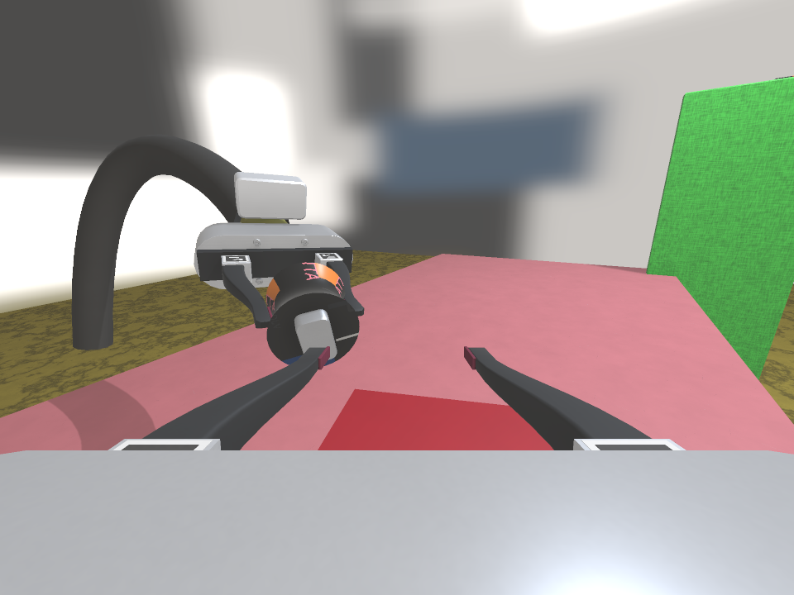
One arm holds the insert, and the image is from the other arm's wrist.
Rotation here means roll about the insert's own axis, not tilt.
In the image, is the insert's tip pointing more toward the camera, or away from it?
toward

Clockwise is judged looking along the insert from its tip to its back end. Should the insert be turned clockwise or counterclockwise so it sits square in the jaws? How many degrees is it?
clockwise, 14.7°
